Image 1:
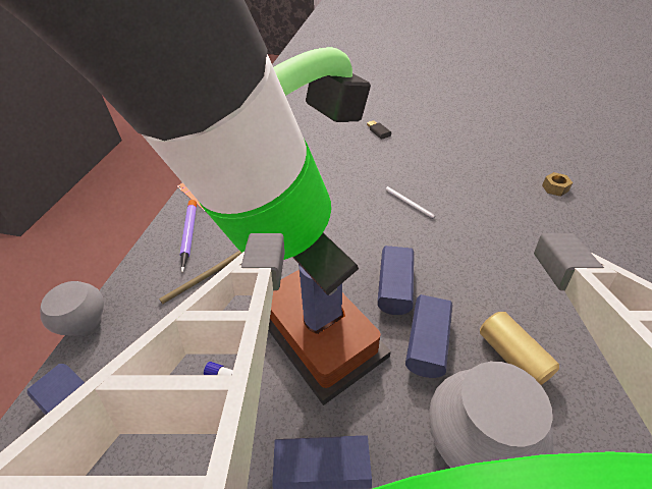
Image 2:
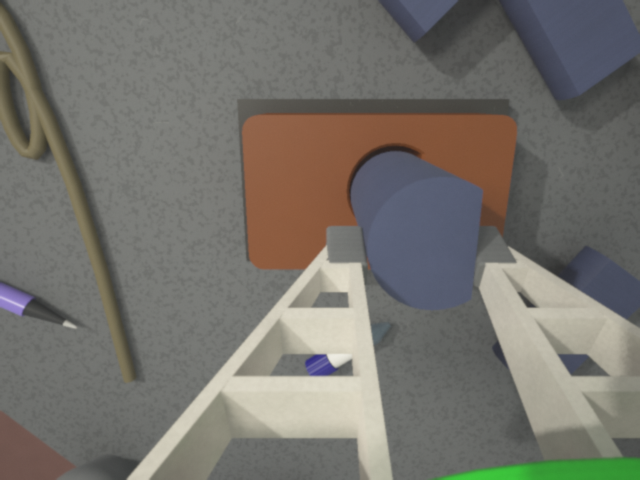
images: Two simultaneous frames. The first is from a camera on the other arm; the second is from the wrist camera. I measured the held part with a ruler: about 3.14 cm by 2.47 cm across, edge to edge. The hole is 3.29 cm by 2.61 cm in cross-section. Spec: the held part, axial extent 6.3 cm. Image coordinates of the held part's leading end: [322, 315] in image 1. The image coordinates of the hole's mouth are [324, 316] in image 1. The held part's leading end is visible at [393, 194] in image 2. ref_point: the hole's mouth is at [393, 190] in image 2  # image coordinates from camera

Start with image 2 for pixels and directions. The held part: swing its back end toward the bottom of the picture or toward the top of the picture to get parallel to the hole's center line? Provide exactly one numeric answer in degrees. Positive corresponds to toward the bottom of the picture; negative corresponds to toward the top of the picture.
1.5

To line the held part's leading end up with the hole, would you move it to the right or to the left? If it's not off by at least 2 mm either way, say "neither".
neither

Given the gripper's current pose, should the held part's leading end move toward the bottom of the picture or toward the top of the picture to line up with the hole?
Up

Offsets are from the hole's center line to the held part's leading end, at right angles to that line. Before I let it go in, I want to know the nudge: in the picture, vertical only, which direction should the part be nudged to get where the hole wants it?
Up

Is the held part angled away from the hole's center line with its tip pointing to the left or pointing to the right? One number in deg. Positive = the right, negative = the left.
0.4

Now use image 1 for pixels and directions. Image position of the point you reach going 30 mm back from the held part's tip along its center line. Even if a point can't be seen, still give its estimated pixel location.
[321, 292]

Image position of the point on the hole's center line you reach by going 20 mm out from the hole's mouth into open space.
[323, 301]

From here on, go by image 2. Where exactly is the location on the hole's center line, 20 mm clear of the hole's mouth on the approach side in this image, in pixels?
[403, 203]

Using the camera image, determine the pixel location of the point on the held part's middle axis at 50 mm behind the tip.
[424, 231]

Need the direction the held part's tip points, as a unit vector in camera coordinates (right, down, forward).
[0.01, -0.28, 0.96]

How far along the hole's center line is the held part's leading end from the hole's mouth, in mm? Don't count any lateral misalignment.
2 mm

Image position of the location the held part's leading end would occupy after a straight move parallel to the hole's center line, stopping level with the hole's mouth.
[392, 193]

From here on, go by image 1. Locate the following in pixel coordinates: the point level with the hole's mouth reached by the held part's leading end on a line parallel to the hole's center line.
[322, 316]
